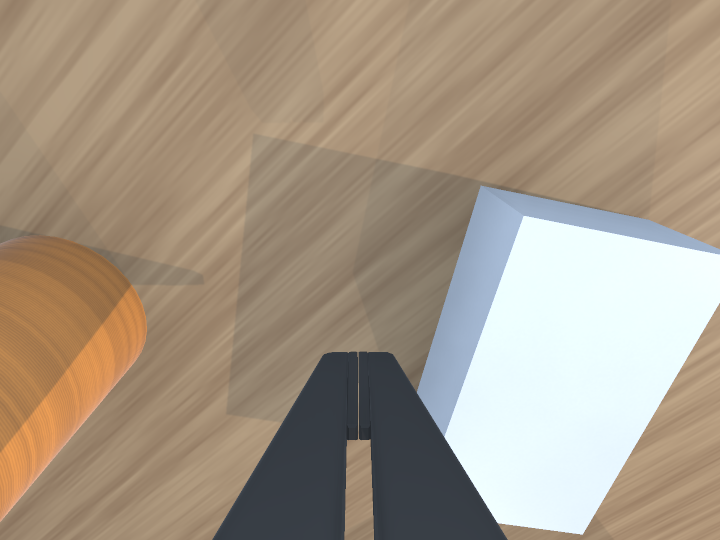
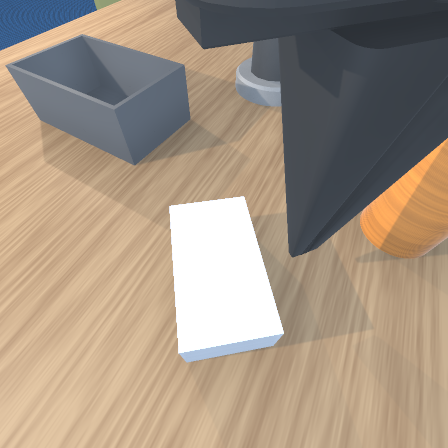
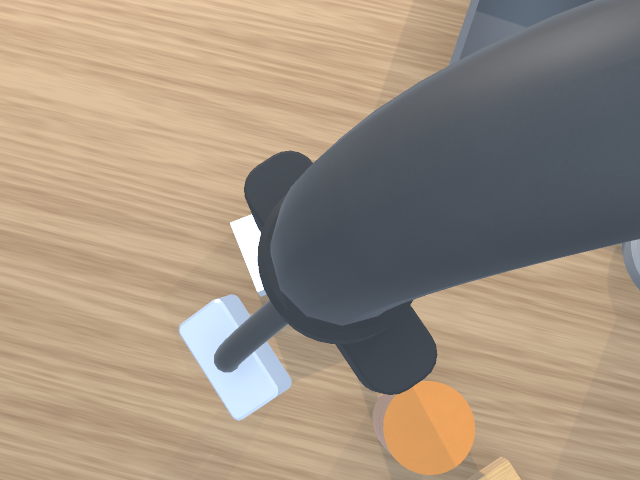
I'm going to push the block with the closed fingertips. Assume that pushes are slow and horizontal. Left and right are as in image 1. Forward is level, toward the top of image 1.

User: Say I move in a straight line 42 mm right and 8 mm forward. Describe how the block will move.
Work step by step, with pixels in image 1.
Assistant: The push goes from (358, 357) to (528, 328).
In image 1, it goes mostly right.
The center of mass is at (533, 365). Projected to the push's height, it's at (550, 391).
The push's line passes above the center of mass.
Pushing right, above the center of mass, turns it clockwise.
Answer: It slides, and turns clockwise by about 25° (seen from above).
